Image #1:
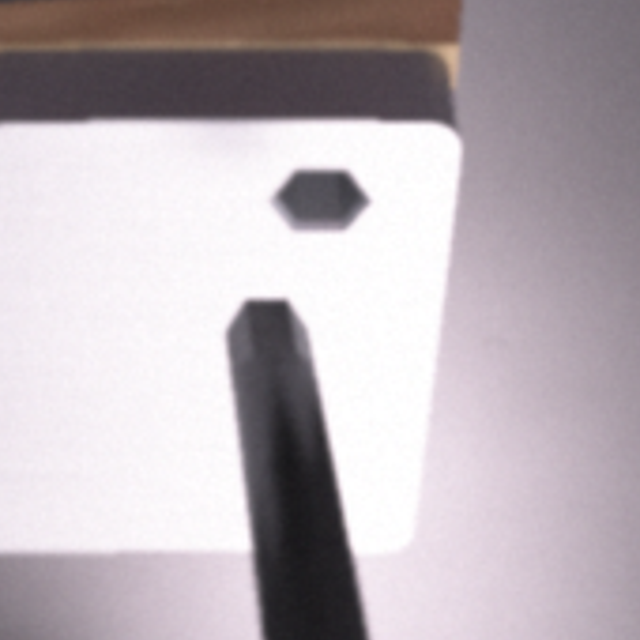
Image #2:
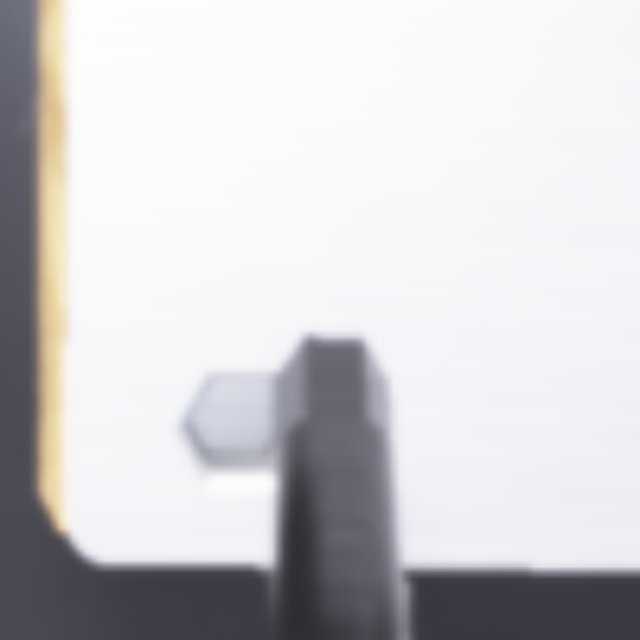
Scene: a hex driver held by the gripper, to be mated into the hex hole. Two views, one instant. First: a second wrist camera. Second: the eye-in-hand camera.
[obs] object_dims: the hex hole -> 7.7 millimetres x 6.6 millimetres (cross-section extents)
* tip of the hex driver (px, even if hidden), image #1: (265, 327)
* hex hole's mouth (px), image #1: (320, 200)
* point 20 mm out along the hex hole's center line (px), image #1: (327, 379)
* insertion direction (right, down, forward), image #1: [0.00, -0.88, 0.48]
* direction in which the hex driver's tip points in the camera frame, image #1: [-0.06, -0.67, 0.74]
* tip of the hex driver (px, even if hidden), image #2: (331, 375)
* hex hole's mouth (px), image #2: (243, 430)
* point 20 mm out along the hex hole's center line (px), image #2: (266, 508)
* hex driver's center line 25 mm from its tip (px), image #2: (339, 615)
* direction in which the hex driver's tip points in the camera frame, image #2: [0.06, -0.68, 0.73]
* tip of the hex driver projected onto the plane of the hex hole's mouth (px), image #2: (317, 345)
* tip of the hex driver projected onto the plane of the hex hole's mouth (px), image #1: (264, 246)
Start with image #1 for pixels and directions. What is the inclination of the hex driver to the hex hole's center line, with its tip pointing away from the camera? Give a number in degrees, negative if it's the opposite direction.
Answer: 19
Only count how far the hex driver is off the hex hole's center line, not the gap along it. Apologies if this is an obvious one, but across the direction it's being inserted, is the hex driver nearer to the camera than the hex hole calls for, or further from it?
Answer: further
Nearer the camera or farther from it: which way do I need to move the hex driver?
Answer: Nearer the camera.
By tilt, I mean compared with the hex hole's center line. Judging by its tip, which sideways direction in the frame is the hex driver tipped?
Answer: Left
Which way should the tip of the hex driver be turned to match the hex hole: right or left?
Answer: Right
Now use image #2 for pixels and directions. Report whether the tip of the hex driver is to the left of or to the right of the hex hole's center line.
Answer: right
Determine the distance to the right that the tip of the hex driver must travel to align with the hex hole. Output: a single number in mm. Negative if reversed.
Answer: -5
